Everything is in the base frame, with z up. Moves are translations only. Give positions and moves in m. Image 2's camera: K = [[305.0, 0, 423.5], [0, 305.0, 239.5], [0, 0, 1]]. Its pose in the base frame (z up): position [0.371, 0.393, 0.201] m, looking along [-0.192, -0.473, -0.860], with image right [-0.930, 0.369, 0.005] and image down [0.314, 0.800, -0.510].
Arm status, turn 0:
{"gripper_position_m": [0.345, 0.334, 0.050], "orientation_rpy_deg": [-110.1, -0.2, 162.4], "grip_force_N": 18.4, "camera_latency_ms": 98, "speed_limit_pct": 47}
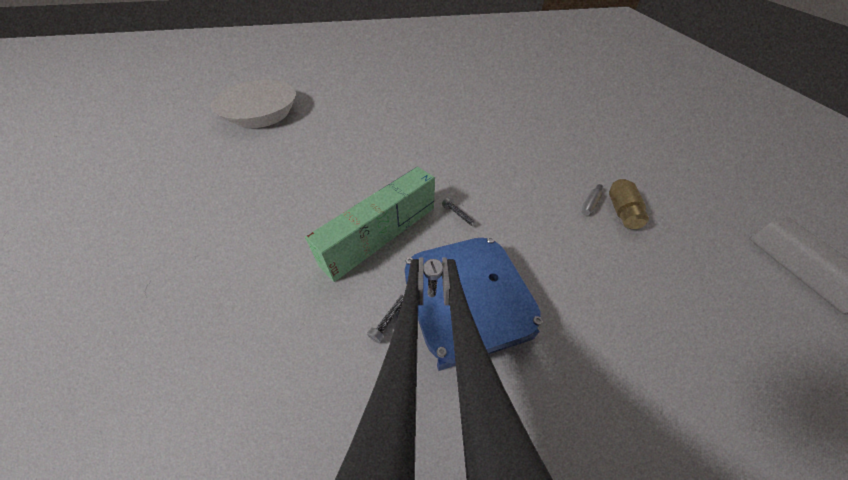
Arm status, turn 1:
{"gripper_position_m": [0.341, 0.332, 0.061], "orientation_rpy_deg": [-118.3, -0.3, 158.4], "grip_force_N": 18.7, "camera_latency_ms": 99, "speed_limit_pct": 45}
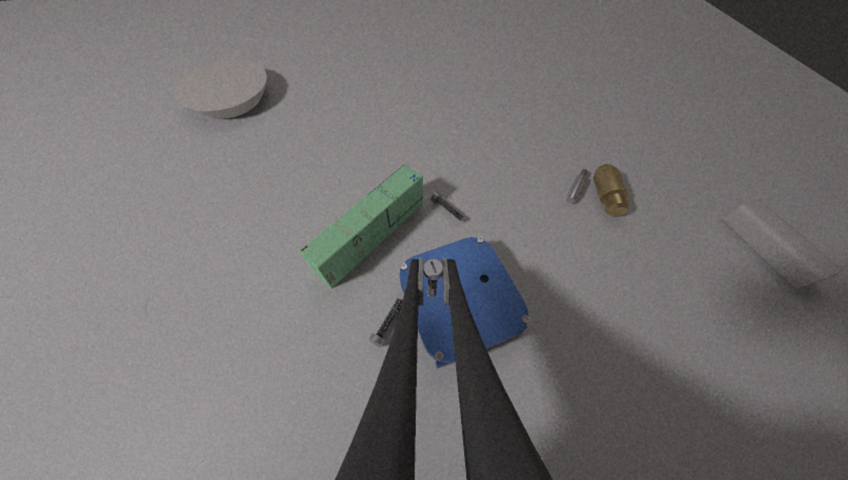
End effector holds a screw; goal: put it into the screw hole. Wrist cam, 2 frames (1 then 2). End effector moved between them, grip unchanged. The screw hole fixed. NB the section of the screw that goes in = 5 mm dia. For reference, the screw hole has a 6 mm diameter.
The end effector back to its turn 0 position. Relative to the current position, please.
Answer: [0.004, 0.002, -0.011]
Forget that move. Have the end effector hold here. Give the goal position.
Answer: [0.341, 0.332, 0.061]
